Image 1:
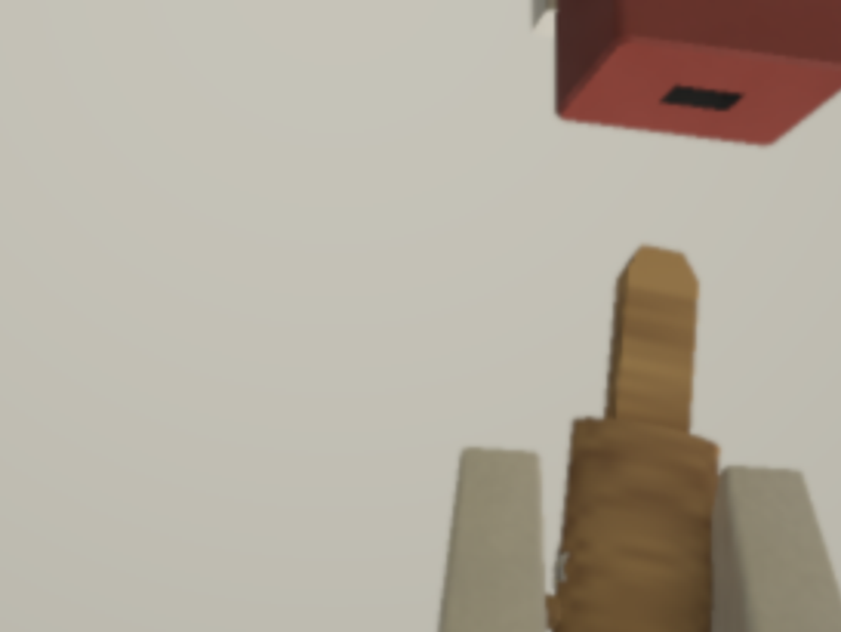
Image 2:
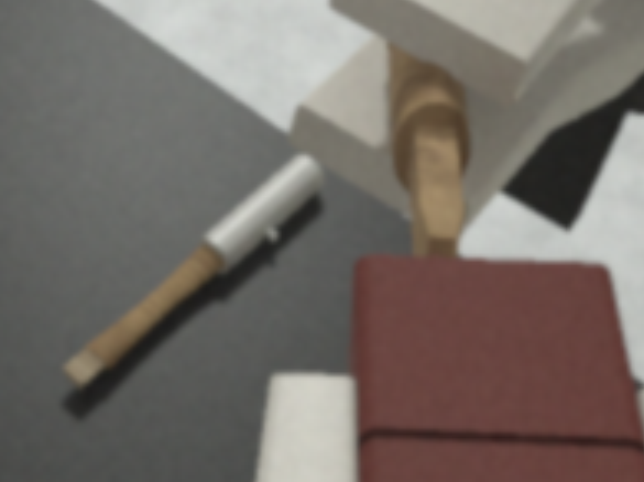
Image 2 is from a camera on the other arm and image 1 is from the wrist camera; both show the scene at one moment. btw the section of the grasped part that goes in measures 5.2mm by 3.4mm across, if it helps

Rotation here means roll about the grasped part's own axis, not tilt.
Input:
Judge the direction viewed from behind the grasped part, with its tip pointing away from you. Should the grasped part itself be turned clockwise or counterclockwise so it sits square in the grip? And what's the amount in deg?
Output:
Counterclockwise, 9°
